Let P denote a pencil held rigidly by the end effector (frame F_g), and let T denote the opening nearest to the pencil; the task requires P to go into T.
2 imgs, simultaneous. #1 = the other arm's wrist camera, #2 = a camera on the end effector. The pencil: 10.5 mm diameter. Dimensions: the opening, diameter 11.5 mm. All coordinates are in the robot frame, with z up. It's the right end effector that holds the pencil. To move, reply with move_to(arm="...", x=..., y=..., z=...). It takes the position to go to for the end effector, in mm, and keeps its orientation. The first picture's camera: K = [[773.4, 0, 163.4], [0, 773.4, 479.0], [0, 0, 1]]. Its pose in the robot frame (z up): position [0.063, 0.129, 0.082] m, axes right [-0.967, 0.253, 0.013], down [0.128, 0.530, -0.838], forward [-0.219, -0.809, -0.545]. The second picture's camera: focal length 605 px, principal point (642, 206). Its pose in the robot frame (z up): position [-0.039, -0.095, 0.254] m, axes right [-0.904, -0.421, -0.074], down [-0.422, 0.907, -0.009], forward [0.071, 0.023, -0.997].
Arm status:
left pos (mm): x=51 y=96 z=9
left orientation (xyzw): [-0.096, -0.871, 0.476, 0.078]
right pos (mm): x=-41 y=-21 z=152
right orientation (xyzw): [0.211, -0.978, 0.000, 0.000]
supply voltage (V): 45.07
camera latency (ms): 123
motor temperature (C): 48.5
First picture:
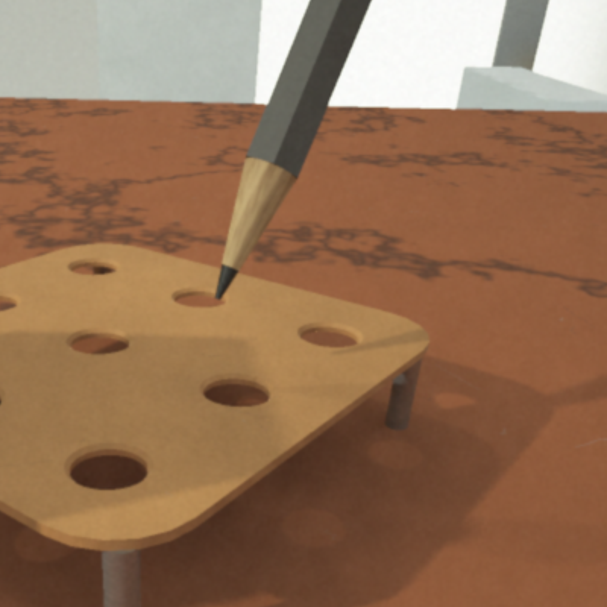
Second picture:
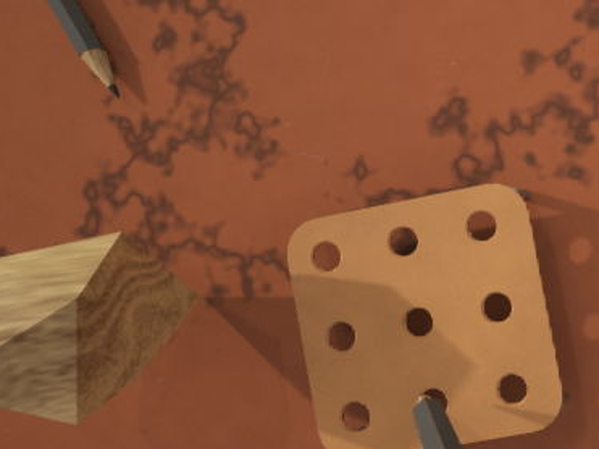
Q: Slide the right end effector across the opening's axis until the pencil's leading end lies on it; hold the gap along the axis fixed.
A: move_to(arm="right", x=-43, y=-14, z=152)

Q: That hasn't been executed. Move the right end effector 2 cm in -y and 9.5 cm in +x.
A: move_to(arm="right", x=54, y=-41, z=152)
